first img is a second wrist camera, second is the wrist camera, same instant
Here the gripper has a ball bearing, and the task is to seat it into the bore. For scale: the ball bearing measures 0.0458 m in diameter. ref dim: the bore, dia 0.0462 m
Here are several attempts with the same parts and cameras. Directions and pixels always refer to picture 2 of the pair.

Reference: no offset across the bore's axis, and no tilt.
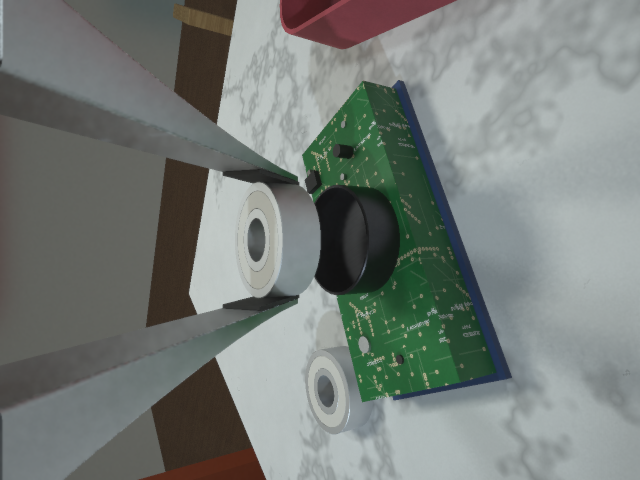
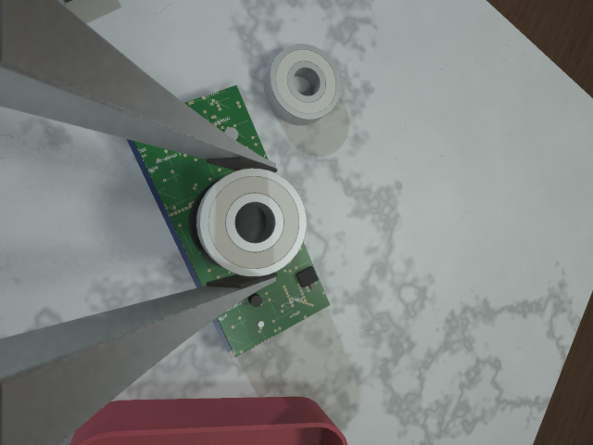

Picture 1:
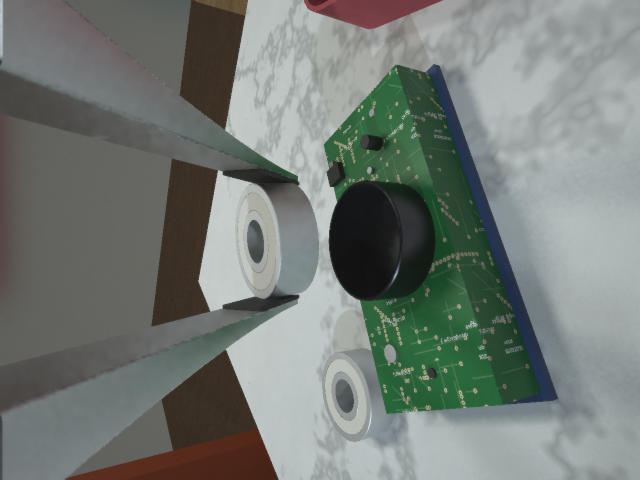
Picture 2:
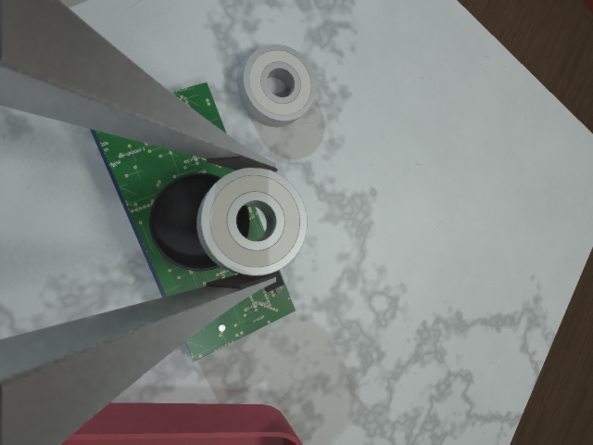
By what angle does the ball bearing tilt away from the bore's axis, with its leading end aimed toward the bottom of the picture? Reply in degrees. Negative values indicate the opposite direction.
5
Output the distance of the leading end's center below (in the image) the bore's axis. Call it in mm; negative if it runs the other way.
1
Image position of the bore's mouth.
[201, 221]
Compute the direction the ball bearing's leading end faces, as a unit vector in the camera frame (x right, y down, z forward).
[-0.34, 0.08, 0.94]

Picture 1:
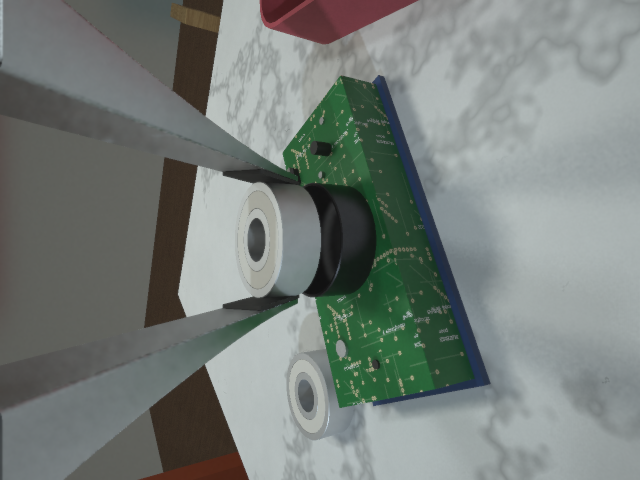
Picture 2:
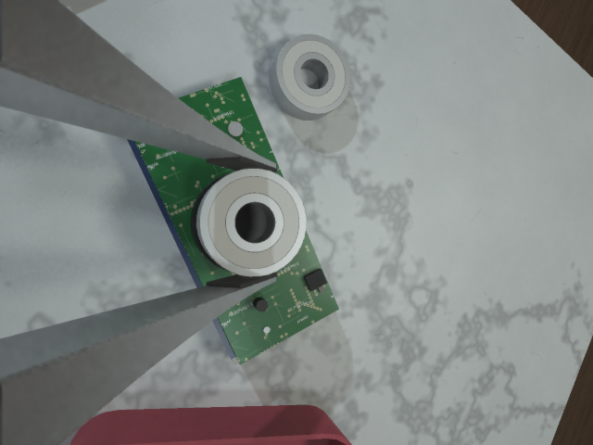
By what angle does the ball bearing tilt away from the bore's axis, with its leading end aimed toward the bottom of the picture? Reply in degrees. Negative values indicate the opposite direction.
0
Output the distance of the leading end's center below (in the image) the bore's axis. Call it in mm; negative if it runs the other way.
0
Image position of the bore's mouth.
[244, 222]
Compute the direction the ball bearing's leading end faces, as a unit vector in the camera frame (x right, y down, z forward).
[-0.31, 0.00, 0.95]
